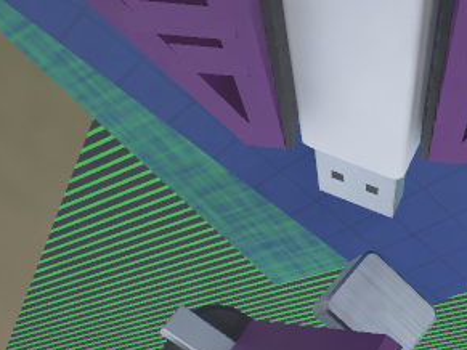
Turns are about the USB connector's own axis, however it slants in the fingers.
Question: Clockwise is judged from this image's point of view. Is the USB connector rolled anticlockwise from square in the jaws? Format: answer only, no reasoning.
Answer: No
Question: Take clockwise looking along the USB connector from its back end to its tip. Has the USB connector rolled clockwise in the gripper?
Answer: Yes
